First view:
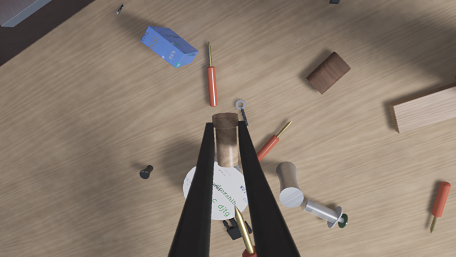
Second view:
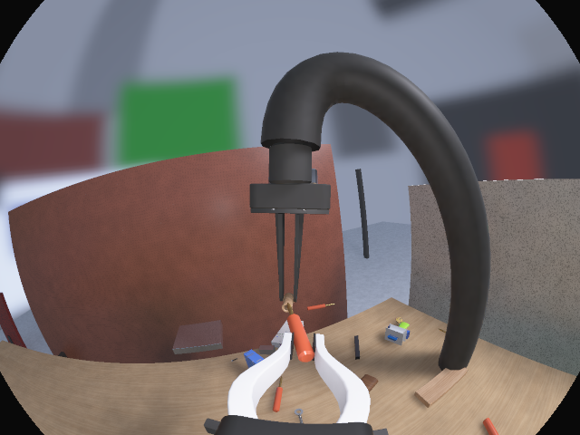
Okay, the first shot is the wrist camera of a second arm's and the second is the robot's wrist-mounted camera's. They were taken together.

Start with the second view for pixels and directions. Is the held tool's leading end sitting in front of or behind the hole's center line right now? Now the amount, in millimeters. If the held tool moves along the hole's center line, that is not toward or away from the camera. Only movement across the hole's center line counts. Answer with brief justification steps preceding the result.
The second view: tip at [287, 302], hole at [286, 308]
The first view: tip at [234, 205], hole at [227, 163]
Let g be the gap along the axis, d the offset away from the second view's camera, and s the offset to the right in the second view
s ≈ -0.4 mm
In the second view it looks -6.1 mm out along the axis: 0.47 g + 0.88 d = -6.1
In the first view it looks 24.2 mm out along the axis: 0.92 g - 0.38 d - 0.07 s = 24.2
Solving: g = 19.2 mm, d = -17.2 mm
Answer: In front, 17.2 mm
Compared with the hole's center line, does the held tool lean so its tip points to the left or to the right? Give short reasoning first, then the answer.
Tip at [287, 302]
50 mm back along its center line: [296, 327]
If it were straight, that would be at [282, 326]
The difference has a component of 14.2 px to the right
At about 1.11 px/mm, that's 14.2 / 1.11 = 12.8 mm
Its rear end leans asin(12.8 / 50) = 15° that way, so its tip points to the left
Answer: Left
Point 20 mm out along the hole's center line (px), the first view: [229, 192]
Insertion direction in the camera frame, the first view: [-0.05, -0.97, -0.25]
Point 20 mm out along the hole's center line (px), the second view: [284, 315]
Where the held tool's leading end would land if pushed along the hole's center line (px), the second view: [289, 296]
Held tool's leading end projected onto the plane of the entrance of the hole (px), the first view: [233, 175]
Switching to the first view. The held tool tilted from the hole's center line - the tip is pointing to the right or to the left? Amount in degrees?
Left, 15°
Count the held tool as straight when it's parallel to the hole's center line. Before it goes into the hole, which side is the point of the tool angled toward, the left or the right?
It's angled toward the left.
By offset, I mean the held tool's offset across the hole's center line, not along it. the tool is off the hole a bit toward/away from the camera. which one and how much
toward, 16.9 mm
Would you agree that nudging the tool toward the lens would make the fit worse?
Yes
